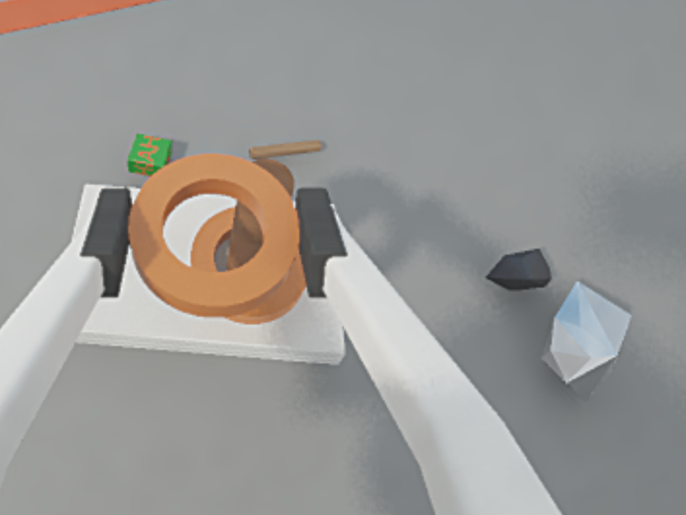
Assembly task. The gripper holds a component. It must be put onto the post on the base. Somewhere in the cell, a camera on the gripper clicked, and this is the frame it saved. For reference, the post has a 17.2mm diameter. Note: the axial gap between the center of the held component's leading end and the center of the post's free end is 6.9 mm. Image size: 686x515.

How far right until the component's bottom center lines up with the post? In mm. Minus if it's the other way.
+12.8
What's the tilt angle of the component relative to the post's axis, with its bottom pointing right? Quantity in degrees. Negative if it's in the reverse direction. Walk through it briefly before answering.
Bottom at (213, 237)
10 mm back along its center line: (214, 219)
If it were straight, that would be at (214, 219)
The difference has a component of 0.1 px left
At about 3.79 px/mm, that's 0.1 / 3.79 = 0.0 mm
Its tail end leans asin(0.0 / 10) = 0° that way
Final answer: 0
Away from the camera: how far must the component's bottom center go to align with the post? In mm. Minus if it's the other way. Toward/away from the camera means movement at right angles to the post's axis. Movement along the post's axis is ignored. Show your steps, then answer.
Bottom at (213, 237), post at (267, 181)
Gap along the axis ≈ 6.9 mm
Pushed straight on, it lands at (211, 249)
Its miss has a component of 76.5 px toward the camera
Scale that way ≈ 2.93 px/mm
Offset = 76.5 / 2.93 = 26.1 mm
Final answer: +26.1
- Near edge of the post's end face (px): (263, 204)
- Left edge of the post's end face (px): (239, 176)
